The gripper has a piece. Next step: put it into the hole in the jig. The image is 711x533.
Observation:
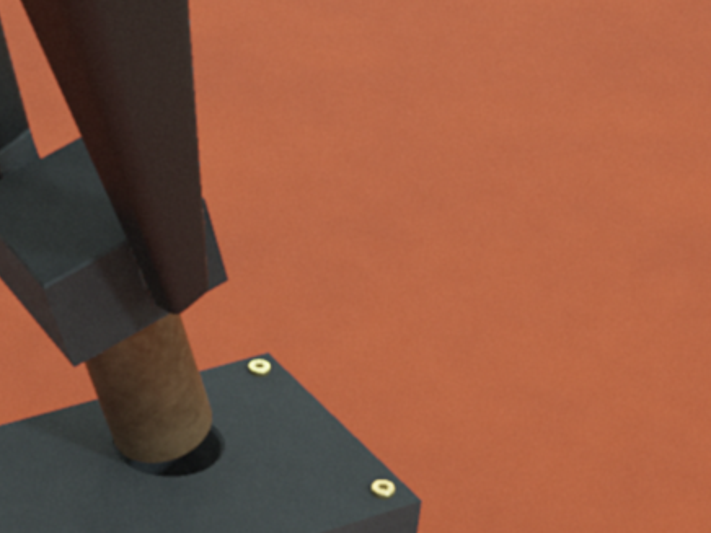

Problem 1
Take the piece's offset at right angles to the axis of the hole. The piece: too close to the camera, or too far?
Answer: Too close

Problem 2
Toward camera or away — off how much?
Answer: 1.1 mm toward the camera.

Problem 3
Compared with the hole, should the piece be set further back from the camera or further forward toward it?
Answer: Further back

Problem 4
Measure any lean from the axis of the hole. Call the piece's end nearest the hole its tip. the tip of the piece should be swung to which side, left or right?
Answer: left

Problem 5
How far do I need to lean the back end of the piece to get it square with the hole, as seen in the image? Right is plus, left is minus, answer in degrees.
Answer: 15°

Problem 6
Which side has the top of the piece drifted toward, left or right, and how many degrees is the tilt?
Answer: Left, 15°

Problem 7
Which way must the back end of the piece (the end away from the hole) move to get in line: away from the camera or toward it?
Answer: Away from the camera

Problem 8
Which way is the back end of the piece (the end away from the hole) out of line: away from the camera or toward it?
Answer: Toward it

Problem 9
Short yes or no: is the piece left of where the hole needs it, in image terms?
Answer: Yes

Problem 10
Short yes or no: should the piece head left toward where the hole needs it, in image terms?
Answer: No

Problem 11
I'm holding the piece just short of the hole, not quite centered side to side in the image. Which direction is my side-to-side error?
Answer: Leftward.
